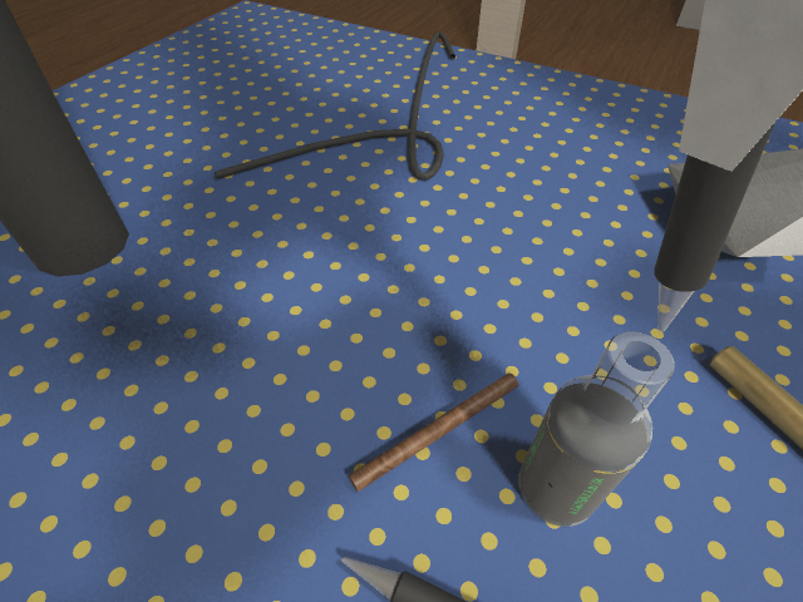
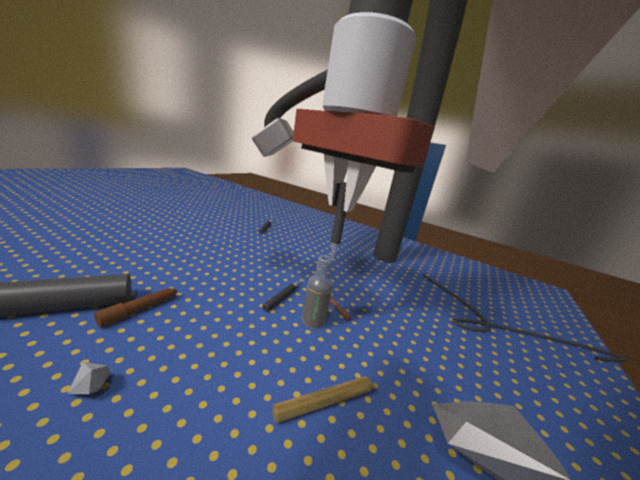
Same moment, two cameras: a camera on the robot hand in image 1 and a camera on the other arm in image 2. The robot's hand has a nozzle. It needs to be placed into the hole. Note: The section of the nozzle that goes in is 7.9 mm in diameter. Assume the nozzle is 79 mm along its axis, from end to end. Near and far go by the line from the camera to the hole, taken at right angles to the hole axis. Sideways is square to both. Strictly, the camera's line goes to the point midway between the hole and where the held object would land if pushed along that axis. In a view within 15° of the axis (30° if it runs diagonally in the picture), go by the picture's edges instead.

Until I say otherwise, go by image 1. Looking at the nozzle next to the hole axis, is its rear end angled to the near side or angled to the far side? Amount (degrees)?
7 deg to the near side
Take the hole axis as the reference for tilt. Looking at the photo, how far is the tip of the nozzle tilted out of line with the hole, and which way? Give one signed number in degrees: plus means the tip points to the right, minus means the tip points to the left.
8°
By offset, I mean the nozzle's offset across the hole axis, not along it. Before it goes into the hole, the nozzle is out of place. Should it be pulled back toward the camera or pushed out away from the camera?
Pulled back
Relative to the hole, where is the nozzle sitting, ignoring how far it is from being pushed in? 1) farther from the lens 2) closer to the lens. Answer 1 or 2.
1
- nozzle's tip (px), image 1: (661, 329)
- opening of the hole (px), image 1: (641, 355)
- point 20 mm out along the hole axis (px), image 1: (677, 299)
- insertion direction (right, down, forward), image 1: [0.00, 0.65, 0.76]
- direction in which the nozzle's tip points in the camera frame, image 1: [0.18, 0.64, 0.75]
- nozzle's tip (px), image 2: (332, 260)
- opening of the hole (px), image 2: (325, 258)
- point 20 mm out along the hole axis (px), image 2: (328, 240)
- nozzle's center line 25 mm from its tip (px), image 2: (336, 236)
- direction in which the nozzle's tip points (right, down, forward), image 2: [-0.16, 0.97, 0.19]
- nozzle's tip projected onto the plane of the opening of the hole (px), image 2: (332, 261)
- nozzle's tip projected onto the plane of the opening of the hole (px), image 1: (659, 332)
